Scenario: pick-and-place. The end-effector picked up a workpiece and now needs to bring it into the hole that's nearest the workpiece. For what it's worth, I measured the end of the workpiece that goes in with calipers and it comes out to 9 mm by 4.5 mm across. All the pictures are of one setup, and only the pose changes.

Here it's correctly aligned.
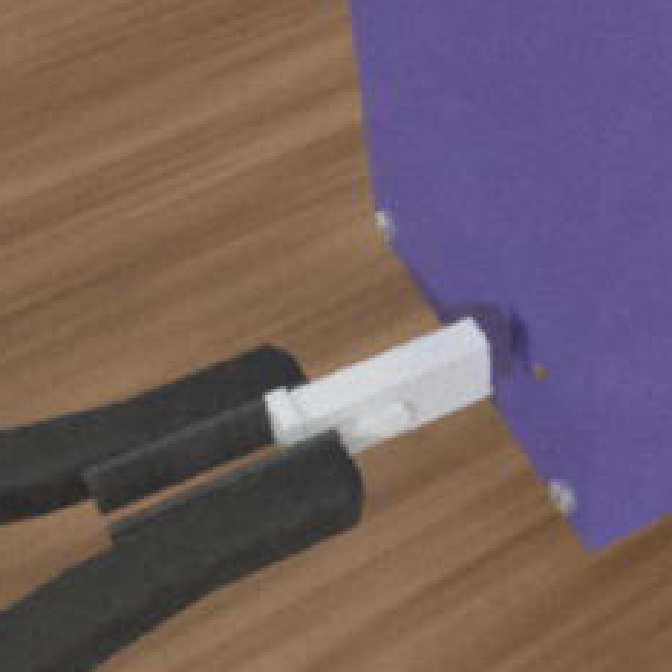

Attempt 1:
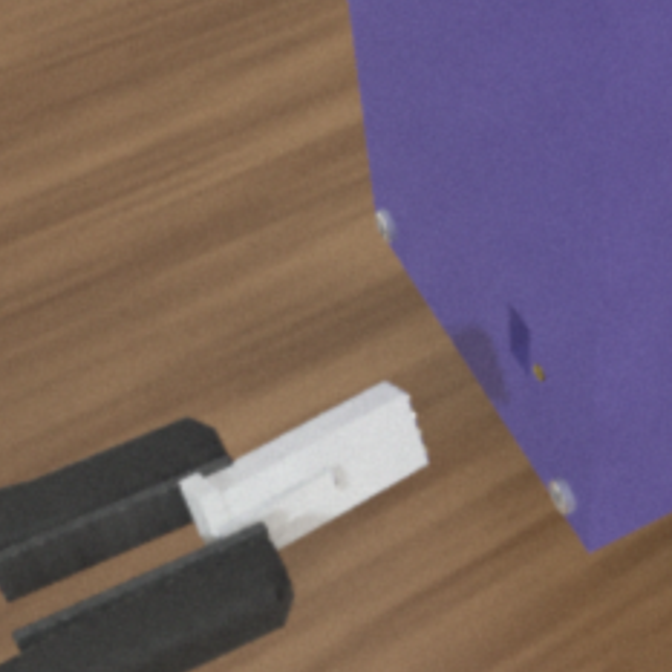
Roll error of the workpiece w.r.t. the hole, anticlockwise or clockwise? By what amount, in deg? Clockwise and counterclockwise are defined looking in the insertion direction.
Anticlockwise, 27.0 degrees
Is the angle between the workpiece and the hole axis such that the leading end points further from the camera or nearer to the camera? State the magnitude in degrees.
Further, 8.1 degrees
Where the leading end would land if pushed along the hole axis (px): (537, 365)
